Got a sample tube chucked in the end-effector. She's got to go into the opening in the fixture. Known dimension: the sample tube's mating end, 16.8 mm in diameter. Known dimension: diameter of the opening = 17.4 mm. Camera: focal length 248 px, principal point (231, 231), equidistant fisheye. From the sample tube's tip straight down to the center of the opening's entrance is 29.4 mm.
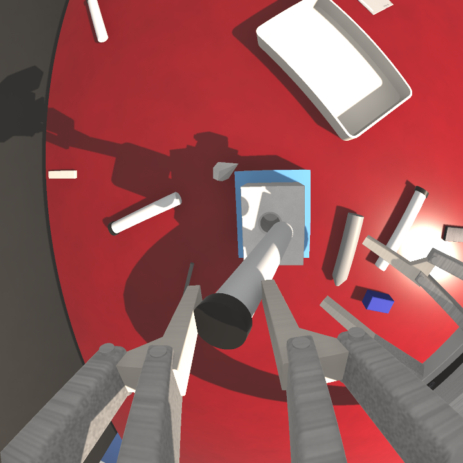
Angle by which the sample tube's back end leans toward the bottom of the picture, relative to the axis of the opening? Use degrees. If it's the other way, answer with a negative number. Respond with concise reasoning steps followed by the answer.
Tip at (282, 232)
50 mm back along its center line: (266, 256)
If it were straight, that would be at (284, 254)
The difference has a component of 2.8 px toward the bottom of the picture
At about 1.67 px/mm, that's 2.8 / 1.67 = 1.7 mm
Its back end leans asin(1.7 / 50) = 2° that way, so its tip points toward the top of the picture
Answer: 2
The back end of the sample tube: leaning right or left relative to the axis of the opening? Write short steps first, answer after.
Tip at (282, 232)
50 mm back along its center line: (266, 256)
If it were straight, that would be at (284, 254)
The difference has a component of 17.9 px left
At about 1.77 px/mm, that's 17.9 / 1.77 = 10.1 mm
Its back end leans asin(10.1 / 50) = 12° that way, so its tip points right
Answer: Left
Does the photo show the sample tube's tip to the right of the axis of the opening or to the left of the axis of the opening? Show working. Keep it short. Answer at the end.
Tip at (282, 232), opening at (270, 223)
Gap along the axis ≈ 29.4 mm
Pushed straight in, it lands at (281, 223)
Its miss has a component of 11.0 px right
Scale that way ≈ 1.15 px/mm
Offset = 11.0 / 1.15 = 9.6 mm
Answer: Right
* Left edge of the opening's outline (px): (260, 223)
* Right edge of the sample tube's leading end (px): (292, 233)
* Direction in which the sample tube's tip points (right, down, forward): [0.36, -0.27, 0.89]
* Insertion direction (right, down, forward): [0.17, -0.25, 0.95]
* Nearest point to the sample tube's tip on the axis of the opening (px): (269, 232)
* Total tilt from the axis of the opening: 12°
